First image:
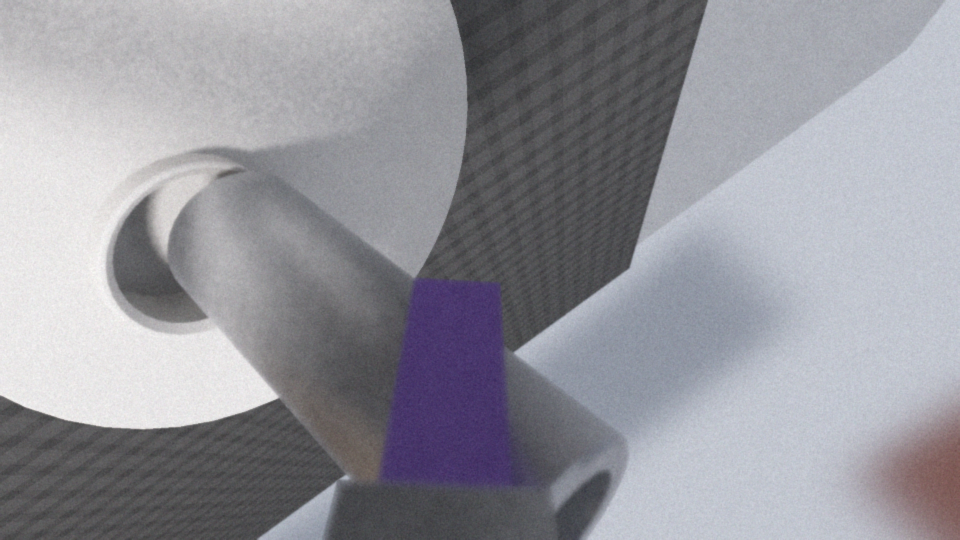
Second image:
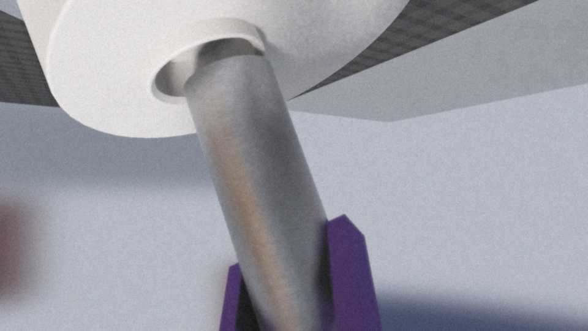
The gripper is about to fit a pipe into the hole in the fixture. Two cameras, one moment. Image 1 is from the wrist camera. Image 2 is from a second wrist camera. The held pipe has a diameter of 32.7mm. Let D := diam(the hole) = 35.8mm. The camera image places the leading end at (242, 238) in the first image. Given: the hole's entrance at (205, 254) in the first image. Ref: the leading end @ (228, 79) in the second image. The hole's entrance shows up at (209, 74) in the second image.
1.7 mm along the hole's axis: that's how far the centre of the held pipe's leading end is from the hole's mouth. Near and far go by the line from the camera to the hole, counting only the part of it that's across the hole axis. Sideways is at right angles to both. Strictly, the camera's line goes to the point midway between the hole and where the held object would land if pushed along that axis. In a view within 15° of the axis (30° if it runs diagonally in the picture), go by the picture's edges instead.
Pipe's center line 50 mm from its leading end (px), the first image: (373, 360)
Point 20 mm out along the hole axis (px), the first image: (251, 290)
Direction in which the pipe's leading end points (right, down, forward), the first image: [-0.70, -0.47, 0.54]
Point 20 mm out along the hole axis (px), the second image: (232, 125)
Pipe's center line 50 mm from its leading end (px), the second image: (274, 211)
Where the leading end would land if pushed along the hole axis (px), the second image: (226, 75)
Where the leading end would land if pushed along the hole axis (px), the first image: (238, 236)

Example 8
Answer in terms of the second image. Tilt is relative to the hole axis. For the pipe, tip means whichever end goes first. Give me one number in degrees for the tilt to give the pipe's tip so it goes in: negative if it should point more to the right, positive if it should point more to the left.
+5°

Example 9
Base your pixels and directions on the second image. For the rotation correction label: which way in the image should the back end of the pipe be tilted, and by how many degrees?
Right, 5°

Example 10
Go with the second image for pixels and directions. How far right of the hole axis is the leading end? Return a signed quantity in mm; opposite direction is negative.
+5.3

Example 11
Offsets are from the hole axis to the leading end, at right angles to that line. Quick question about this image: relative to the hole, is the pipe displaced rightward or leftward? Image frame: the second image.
It's displaced rightward.

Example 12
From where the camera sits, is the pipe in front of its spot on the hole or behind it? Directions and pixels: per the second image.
behind

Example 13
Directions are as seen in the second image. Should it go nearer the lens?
Yes

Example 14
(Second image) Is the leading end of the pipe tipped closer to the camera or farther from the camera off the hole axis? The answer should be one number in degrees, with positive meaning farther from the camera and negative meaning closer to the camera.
0

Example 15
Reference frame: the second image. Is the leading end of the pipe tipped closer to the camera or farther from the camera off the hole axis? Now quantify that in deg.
0°

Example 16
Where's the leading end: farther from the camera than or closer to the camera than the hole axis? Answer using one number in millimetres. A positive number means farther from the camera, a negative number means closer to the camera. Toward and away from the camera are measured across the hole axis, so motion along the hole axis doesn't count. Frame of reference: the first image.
+3.5

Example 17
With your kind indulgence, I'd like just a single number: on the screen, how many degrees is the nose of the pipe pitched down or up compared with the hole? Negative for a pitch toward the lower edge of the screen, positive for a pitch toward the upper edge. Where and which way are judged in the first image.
+5°
